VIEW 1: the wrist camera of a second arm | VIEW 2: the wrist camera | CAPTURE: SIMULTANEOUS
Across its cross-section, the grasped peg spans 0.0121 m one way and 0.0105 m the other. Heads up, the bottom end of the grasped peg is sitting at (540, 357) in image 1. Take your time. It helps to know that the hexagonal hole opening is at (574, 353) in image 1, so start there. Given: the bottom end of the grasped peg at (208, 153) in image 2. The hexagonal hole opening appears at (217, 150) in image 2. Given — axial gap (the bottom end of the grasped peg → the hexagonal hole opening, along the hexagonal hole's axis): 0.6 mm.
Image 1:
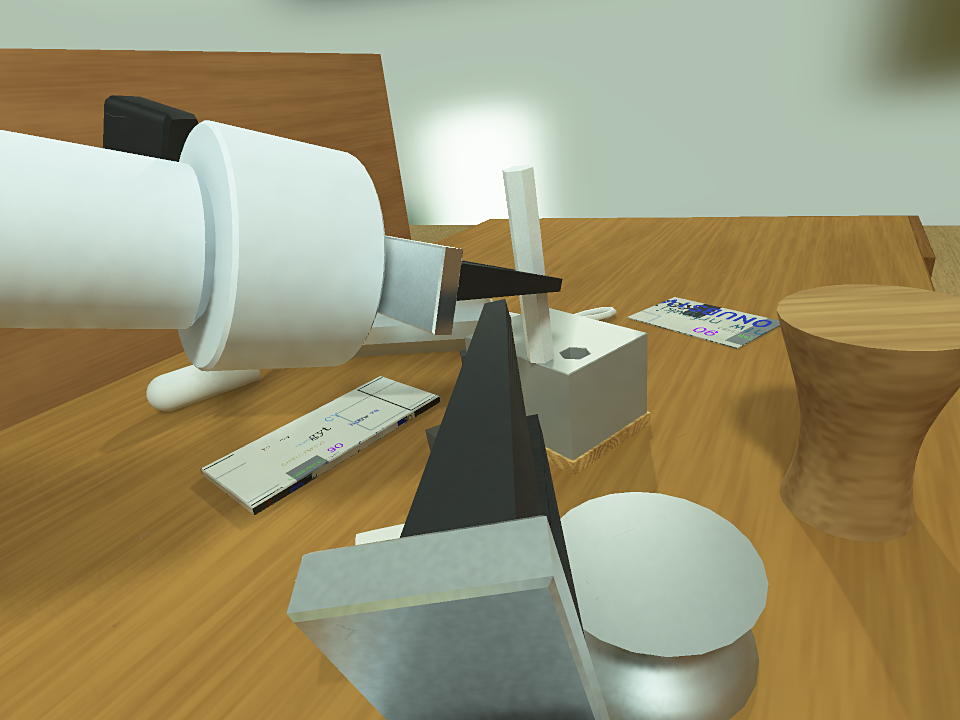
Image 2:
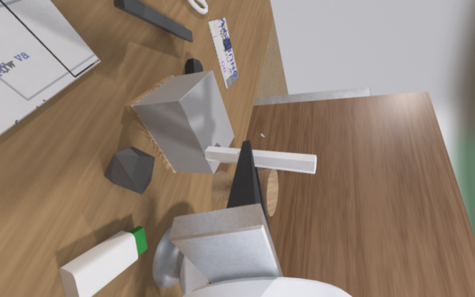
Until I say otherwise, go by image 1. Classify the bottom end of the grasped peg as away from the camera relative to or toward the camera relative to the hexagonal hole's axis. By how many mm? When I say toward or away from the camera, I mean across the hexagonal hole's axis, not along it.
toward, 3.6 mm
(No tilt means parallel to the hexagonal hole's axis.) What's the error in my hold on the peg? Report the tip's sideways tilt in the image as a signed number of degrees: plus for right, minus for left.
2°
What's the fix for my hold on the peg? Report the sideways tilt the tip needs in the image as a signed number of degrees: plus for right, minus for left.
-2°
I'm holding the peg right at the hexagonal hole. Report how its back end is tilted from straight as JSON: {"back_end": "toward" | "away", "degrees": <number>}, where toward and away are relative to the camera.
{"back_end": "toward", "degrees": 4}
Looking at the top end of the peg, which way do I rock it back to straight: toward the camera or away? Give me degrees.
Away from the camera, 4°
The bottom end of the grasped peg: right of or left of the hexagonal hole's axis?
left
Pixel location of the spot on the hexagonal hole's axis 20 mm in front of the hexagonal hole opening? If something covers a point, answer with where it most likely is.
(572, 310)
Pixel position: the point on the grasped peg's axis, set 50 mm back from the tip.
(527, 246)
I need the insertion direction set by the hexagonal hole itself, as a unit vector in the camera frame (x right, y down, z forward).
[0.11, 0.90, 0.41]
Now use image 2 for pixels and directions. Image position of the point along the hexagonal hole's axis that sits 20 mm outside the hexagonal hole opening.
(238, 150)
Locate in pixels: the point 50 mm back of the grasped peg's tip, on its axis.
(269, 159)
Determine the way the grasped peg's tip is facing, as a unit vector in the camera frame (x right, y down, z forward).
[-0.89, -0.07, 0.45]
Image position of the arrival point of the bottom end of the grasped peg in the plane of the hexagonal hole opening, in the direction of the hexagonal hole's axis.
(208, 153)
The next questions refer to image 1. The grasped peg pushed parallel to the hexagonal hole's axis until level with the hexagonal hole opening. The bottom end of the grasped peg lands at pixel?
(540, 358)
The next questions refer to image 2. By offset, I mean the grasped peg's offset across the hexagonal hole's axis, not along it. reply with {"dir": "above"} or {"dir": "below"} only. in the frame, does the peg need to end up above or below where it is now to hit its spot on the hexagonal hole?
{"dir": "above"}
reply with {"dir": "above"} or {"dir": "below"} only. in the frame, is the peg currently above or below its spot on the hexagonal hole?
{"dir": "below"}
